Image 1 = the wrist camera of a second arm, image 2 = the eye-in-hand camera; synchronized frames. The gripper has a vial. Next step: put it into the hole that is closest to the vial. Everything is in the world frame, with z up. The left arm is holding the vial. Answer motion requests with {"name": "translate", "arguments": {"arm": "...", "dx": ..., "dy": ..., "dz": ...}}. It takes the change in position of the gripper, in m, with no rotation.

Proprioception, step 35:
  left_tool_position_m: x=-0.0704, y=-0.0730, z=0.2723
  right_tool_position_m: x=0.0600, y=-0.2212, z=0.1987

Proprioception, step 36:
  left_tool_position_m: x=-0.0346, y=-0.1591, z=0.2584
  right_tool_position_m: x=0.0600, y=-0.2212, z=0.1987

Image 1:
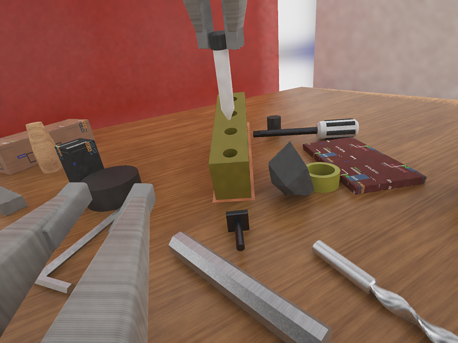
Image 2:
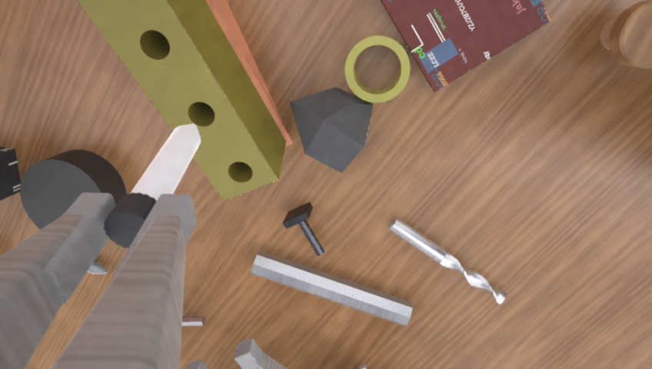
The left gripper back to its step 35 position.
{"name": "translate", "arguments": {"arm": "left", "dx": -0.0358, "dy": 0.0861, "dz": 0.0139}}
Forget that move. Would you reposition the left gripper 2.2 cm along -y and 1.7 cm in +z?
{"name": "translate", "arguments": {"arm": "left", "dx": 0.0000, "dy": -0.0220, "dz": 0.0170}}
